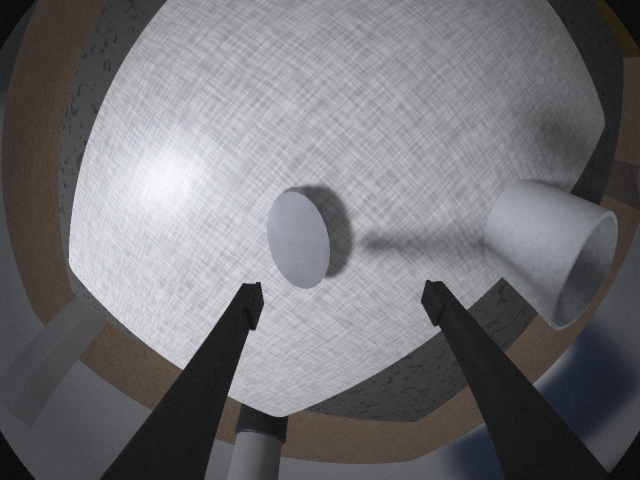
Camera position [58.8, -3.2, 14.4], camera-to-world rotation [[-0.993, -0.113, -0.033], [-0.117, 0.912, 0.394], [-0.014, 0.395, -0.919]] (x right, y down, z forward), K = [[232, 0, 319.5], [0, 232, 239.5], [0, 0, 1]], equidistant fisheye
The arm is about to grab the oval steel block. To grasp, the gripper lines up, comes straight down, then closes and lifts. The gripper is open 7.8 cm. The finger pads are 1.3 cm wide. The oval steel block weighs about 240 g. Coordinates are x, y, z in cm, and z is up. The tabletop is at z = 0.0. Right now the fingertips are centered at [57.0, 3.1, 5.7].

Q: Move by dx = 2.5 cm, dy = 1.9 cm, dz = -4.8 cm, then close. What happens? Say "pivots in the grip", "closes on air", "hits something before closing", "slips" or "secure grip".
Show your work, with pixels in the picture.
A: Open fingertips: [244, 269] and [356, 270]
Their height above the table: 0.9 cm
Way in: clear.
The fingers overlap it by 0.7 cm from their tips.
Width at the pads: 3.2 cm
Once gripped, the pads press on it about 20° from head-on.
Weight: about 240 g
Center of mass: [299, 239], 2.2 cm horizontally from the middle of where it's gripped
The pads can hold that.
Answer: secure grip
